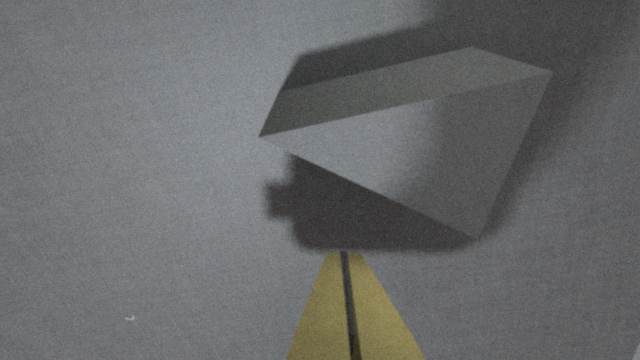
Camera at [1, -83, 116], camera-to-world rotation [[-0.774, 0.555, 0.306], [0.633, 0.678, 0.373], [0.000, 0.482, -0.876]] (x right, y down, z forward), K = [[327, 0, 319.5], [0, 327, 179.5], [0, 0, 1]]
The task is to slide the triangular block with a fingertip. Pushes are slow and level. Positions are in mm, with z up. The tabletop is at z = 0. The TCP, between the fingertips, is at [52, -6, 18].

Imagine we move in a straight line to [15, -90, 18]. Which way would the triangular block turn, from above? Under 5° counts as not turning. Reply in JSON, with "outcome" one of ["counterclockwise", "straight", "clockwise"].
{"outcome": "clockwise"}
